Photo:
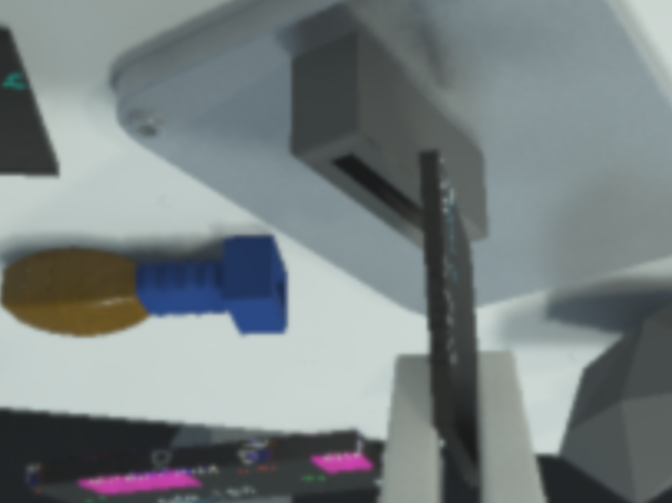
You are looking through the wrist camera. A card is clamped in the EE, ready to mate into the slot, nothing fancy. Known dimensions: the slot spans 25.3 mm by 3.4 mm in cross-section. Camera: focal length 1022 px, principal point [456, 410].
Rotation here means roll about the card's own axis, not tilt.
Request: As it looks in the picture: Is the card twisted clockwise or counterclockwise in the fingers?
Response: counterclockwise
